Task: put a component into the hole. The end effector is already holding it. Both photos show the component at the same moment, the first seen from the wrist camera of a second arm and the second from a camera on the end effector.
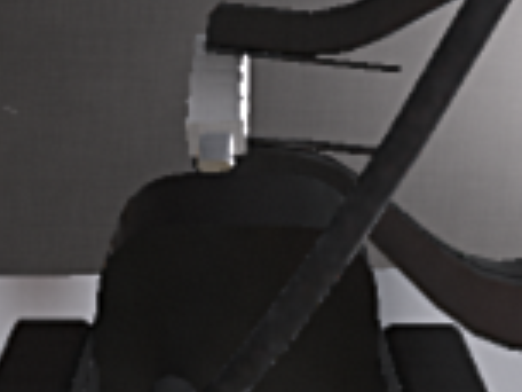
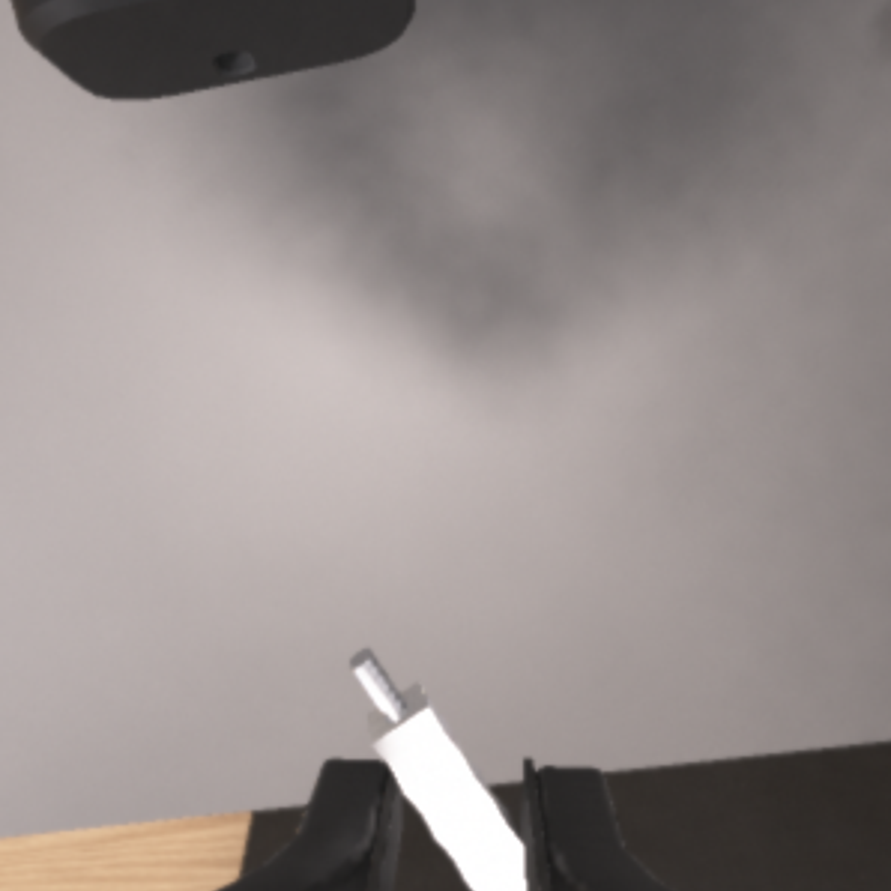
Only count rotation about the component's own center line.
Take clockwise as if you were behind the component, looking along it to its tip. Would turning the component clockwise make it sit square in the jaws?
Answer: No
